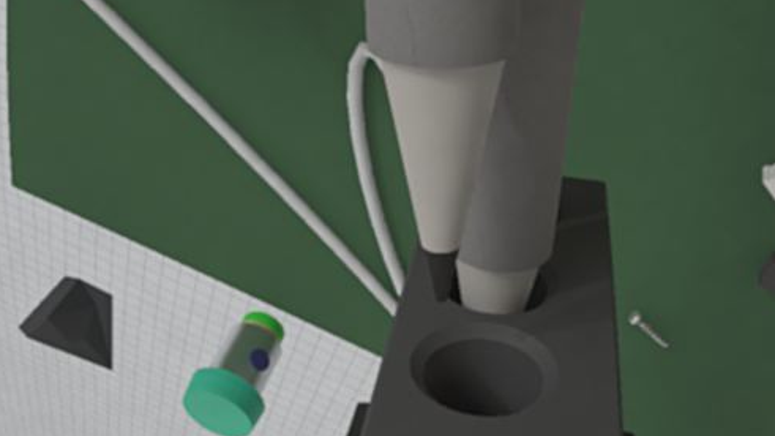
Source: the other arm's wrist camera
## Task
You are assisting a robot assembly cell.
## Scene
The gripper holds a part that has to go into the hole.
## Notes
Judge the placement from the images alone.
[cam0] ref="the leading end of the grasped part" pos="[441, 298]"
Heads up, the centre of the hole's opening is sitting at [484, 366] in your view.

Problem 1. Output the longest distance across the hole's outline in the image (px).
123 px

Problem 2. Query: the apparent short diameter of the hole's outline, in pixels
77 px

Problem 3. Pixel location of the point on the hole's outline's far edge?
[485, 329]

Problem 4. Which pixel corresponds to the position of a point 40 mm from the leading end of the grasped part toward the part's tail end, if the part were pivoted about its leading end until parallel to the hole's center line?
[454, 34]

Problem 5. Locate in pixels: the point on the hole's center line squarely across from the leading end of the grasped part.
[489, 305]

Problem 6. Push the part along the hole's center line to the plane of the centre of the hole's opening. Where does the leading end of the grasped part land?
[438, 359]

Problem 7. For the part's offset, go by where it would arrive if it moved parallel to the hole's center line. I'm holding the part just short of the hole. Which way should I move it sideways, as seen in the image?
Right.

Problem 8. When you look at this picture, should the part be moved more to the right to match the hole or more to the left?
right

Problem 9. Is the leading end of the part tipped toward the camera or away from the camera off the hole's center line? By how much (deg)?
Away, 1°

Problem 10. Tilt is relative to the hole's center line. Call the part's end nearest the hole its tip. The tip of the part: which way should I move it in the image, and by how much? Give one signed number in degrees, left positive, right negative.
2°

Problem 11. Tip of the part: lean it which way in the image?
Left

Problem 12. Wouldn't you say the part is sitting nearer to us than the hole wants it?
No

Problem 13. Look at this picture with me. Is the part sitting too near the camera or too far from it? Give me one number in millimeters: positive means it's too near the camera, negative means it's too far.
-0.9 mm
